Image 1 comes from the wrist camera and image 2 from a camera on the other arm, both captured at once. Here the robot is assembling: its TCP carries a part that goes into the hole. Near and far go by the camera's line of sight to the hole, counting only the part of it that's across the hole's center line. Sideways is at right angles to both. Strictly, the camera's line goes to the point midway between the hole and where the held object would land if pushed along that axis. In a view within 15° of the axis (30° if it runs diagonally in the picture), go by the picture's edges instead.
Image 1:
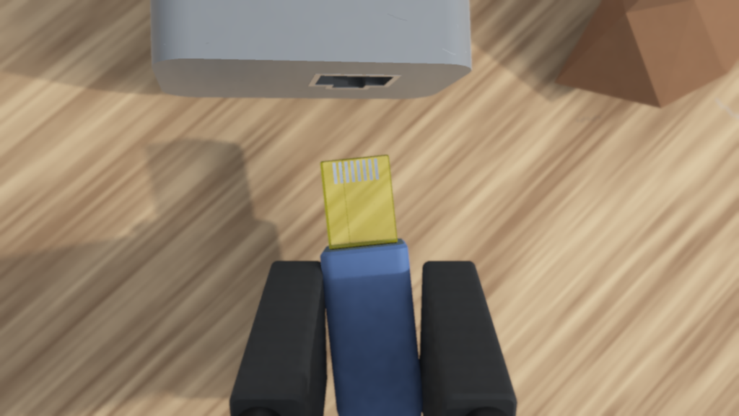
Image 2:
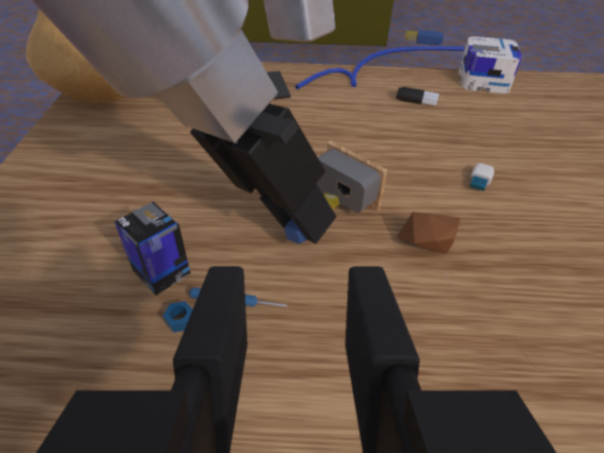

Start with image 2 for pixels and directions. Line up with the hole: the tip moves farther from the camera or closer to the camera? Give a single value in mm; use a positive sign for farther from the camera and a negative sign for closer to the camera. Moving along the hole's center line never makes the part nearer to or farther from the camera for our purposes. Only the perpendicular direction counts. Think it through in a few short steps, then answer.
Image 2: tip at (332, 198), hole at (343, 188)
Image 1: tip at (354, 158), hole at (353, 80)
Let g be the gap along the axis, d the offset away from image 2's camera, and s the offset downward in image 2
s ≈ 0.9 mm
In image 2 it looks 10.9 mm out along the axis: 0.77 g + 0.64 d = 10.9
In image 1 it looks -0.3 mm across the axis (right is positive): -0.72 d + 0.69 s = -0.3
Solving: g = 13.1 mm, d = 1.3 mm
=> -1.3
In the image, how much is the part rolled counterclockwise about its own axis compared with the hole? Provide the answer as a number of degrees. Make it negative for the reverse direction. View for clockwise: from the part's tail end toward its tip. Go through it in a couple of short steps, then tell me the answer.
Across its tip, its midline runs from (326, 196) to (338, 200)
Matched to the hole, that would run from (326, 194) to (338, 201)
So it's rolled about 13° counterclockwise
=> 13
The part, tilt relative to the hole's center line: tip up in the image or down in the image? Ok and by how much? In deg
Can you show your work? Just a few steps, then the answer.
Tip at (332, 198)
30 mm back along its center line: (307, 221)
If it were straight, that would be at (305, 218)
The difference has a component of 4.1 px down in the image
At about 1.42 px/mm, that's 4.1 / 1.42 = 2.9 mm
Its tail end leans asin(2.9 / 30) = 6° that way, so its tip points up in the image
=> up, 6°
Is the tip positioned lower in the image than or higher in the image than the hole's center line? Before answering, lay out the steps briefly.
Tip at (332, 198), hole at (343, 188)
Gap along the axis ≈ 13.1 mm
Pushed straight in, it lands at (343, 190)
Its miss has a component of 1.2 px down in the image
Scale that way ≈ 1.32 px/mm
Offset = 1.2 / 1.32 = 0.9 mm
=> lower
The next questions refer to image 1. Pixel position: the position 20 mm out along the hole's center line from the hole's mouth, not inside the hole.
(357, 197)
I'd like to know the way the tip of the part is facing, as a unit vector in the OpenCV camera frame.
[-0.10, -0.99, -0.04]
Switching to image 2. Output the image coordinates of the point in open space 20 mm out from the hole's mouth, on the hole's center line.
(326, 201)
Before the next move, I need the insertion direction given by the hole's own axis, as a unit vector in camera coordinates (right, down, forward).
[0.68, -0.51, 0.52]
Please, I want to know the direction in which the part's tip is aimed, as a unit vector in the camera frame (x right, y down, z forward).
[0.62, -0.58, 0.53]
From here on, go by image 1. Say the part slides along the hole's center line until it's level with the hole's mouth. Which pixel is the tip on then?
(352, 82)
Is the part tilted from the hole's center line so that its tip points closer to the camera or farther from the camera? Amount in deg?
closer, 4°
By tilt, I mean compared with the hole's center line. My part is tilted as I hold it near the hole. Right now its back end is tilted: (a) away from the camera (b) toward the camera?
a
